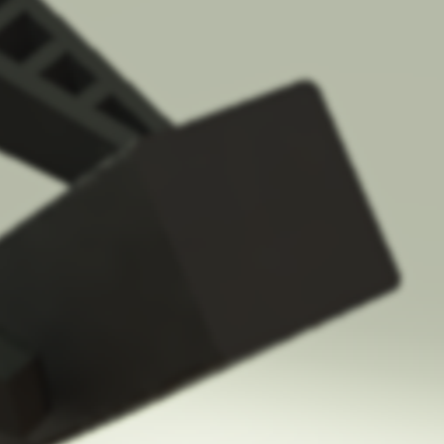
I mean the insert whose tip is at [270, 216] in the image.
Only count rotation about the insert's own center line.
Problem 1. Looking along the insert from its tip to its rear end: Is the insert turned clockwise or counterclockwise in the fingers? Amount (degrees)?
clockwise, 16 degrees

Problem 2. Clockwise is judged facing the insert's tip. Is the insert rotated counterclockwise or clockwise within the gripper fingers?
clockwise

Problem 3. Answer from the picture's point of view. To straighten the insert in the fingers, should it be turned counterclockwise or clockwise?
counterclockwise

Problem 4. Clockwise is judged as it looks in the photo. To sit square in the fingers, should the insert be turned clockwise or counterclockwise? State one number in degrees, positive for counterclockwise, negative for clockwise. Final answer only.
16
